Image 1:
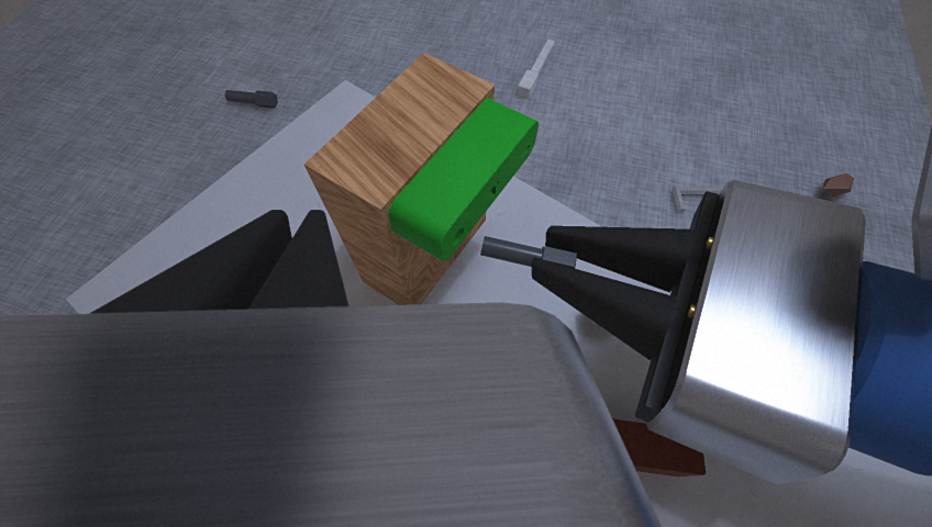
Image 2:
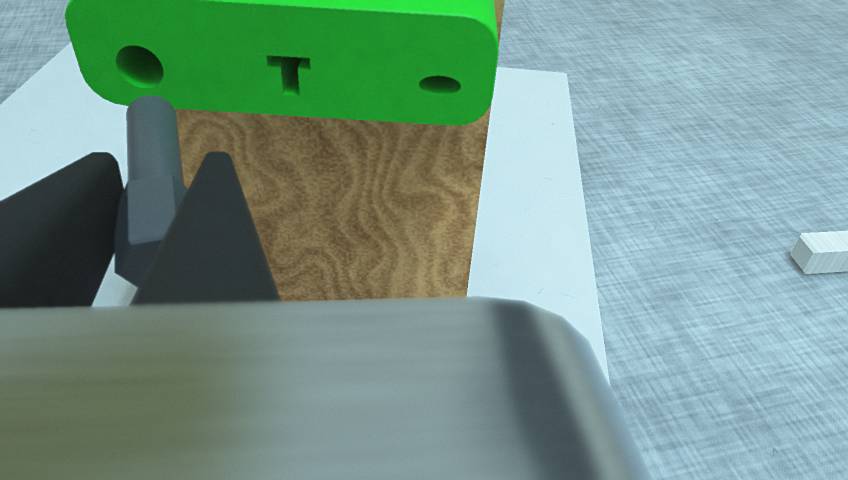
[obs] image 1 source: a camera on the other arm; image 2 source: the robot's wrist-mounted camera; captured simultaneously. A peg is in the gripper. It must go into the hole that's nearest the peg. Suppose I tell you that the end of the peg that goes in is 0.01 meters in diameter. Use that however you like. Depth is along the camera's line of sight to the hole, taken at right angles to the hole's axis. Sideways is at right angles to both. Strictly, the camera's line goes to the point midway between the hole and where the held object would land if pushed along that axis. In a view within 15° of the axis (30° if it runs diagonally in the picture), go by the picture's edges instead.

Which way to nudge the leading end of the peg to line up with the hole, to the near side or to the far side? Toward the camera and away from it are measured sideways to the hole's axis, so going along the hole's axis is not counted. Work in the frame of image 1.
Near side
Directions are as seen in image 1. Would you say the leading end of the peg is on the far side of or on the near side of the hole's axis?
Far side
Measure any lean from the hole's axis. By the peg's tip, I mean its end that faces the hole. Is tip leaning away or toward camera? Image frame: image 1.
toward
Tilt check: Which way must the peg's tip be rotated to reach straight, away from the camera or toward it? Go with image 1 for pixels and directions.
The tip must be rotated 12° away from the camera.
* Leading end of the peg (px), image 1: (482, 245)
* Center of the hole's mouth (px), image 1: (458, 237)
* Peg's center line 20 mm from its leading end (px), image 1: (521, 254)
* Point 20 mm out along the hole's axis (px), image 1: (492, 256)
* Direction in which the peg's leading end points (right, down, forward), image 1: [-0.97, -0.23, 0.07]
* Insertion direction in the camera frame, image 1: [-0.83, -0.49, 0.26]
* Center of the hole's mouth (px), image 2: (139, 67)
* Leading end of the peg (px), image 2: (151, 115)
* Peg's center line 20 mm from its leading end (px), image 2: (155, 172)
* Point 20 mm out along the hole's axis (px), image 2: (103, 114)
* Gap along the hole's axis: 11.1 mm
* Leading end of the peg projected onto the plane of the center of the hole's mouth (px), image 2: (168, 90)
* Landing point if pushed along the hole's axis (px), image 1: (464, 235)
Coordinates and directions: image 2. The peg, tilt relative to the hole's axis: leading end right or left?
Left
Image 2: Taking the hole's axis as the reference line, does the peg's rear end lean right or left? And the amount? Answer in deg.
17 degrees right
